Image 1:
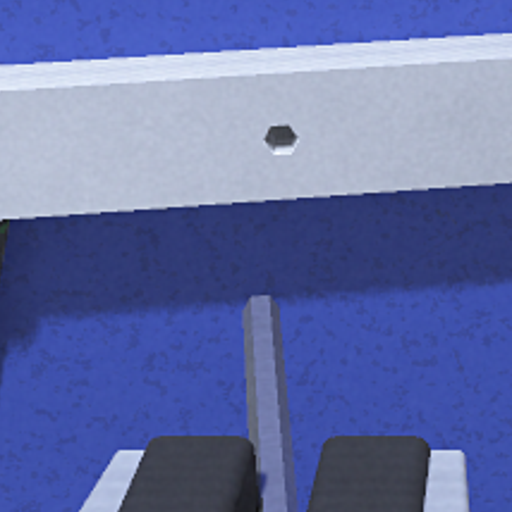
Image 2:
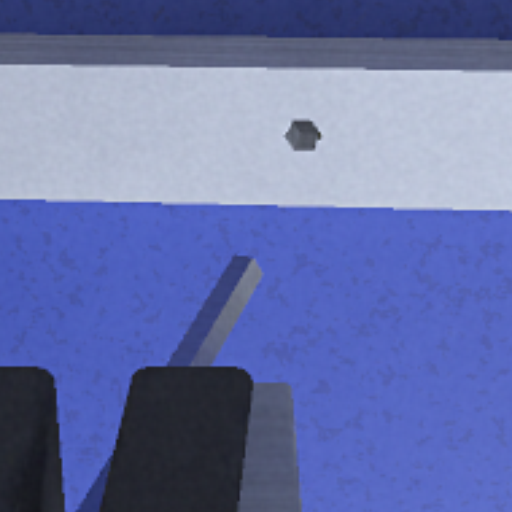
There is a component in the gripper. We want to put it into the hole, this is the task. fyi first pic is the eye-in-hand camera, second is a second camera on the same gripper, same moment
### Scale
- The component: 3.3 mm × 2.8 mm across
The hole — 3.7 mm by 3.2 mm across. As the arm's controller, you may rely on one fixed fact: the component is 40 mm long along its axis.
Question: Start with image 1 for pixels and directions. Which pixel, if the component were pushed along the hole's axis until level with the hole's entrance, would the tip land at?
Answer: (284, 164)
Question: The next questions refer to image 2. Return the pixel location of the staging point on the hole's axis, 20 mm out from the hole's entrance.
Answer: (269, 237)
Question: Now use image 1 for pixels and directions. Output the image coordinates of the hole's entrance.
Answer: (281, 139)
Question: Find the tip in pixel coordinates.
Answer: (260, 308)
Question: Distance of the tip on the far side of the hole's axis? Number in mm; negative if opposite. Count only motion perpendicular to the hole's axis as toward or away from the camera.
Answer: +2.9
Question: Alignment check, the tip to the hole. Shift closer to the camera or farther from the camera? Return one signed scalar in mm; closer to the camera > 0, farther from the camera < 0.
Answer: +2.9
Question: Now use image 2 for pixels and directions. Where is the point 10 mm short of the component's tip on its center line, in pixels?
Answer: (205, 337)
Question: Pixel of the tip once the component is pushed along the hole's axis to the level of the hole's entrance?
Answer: (300, 107)
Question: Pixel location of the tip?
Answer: (244, 270)
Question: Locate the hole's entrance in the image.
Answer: (303, 135)
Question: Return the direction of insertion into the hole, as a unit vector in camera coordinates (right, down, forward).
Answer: [0.10, -0.30, 0.95]
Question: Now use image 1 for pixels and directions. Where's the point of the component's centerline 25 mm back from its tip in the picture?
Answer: (273, 486)
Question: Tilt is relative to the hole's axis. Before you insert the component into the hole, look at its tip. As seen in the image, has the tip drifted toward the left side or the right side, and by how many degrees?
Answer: The left side, 7 degrees
